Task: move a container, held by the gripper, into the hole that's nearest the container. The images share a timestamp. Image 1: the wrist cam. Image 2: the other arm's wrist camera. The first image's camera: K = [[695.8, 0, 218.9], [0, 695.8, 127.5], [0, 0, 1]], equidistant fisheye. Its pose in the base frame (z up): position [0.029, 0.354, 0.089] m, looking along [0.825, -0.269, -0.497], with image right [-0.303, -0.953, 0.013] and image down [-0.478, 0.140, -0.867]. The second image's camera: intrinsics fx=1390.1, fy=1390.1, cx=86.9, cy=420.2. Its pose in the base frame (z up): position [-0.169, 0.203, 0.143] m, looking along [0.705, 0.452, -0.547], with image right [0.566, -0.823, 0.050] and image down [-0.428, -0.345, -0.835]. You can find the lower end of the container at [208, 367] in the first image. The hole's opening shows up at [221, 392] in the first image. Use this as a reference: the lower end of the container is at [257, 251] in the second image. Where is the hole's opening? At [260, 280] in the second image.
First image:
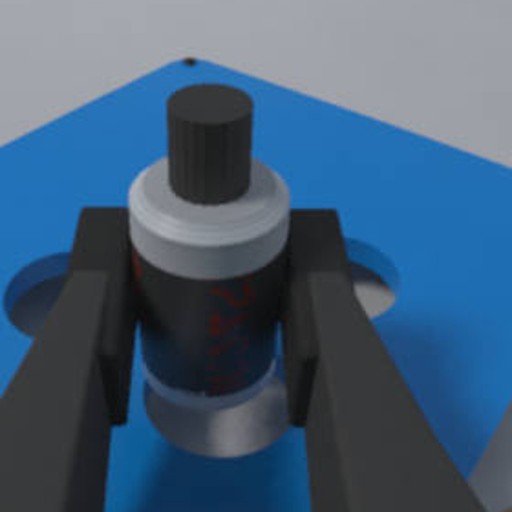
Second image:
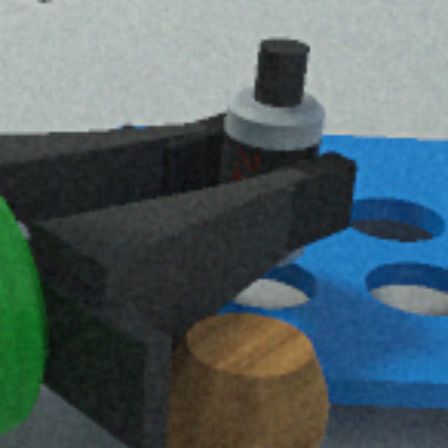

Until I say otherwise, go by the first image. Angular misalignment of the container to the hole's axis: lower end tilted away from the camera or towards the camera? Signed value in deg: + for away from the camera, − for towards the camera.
0
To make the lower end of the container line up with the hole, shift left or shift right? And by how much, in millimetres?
2.3 mm right
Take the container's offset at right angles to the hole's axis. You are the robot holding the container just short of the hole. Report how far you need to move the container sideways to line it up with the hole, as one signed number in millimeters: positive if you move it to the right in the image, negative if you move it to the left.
+2.3 mm
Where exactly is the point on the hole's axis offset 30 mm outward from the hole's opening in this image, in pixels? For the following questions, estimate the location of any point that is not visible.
[224, 263]
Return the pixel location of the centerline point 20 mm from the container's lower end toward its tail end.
[208, 279]
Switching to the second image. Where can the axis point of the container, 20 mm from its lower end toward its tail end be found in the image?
[268, 172]
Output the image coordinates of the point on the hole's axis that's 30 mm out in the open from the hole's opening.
[276, 162]
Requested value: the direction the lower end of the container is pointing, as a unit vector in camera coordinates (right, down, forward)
[-0.05, 0.84, 0.55]
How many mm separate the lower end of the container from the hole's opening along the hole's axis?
6.8 mm
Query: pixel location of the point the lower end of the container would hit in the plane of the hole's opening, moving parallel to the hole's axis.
[254, 276]
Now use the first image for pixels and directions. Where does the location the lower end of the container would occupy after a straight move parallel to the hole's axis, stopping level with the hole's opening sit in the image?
[208, 391]
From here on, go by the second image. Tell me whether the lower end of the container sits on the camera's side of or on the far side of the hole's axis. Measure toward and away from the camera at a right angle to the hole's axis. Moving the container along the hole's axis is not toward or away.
Far side
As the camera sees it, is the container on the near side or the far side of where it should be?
the far side
